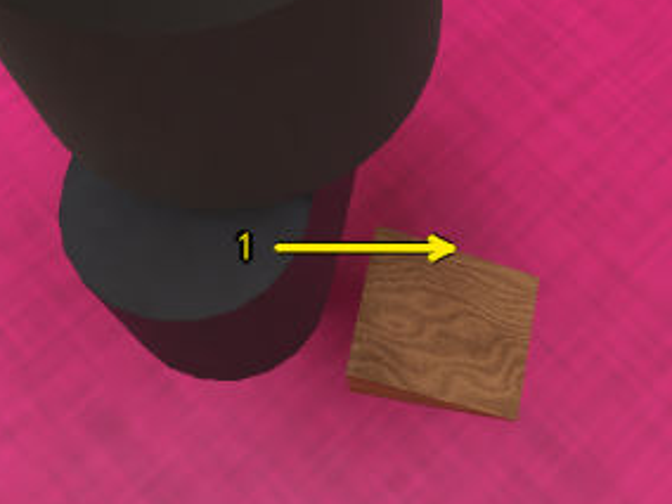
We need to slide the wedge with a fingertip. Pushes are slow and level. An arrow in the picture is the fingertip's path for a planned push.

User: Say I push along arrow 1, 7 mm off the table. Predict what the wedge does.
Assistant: It slides, and turns clockwise by about 40° (seen from above).
